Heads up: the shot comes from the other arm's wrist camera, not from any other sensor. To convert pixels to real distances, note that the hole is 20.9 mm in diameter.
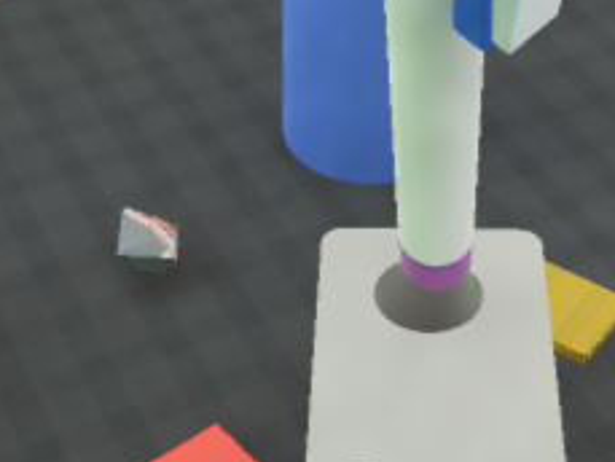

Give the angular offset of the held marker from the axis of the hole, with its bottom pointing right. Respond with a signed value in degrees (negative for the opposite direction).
1
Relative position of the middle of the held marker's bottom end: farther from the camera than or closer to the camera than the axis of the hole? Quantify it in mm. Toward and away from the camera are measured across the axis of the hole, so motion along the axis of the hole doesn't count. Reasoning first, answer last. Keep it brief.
Bottom at (436, 260), hole at (428, 293)
Gap along the axis ≈ 7.8 mm
Pushed straight in, it lands at (435, 291)
Its miss has a component of 2.3 px farther from the camera
Scale that way ≈ 3.65 px/mm
Offset = 2.3 / 3.65 = 0.6 mm
Answer: 0.6 mm farther
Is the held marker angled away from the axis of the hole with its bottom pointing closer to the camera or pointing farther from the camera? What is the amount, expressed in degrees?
19° farther
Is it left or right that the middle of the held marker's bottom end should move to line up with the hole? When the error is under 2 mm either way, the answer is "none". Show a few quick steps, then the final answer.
Bottom at (436, 260), hole at (428, 293)
Gap along the axis ≈ 7.8 mm
Pushed straight in, it lands at (435, 291)
Its miss has a component of 6.3 px right
Scale that way ≈ 5.27 px/mm
Offset = 6.3 / 5.27 = 1.2 mm
Answer: none
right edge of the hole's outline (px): (483, 295)
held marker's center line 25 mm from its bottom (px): (436, 186)
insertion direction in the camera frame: [-0.04, 0.65, 0.76]
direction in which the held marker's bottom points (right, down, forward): [-0.01, 0.37, 0.93]
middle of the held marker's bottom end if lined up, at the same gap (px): (429, 262)
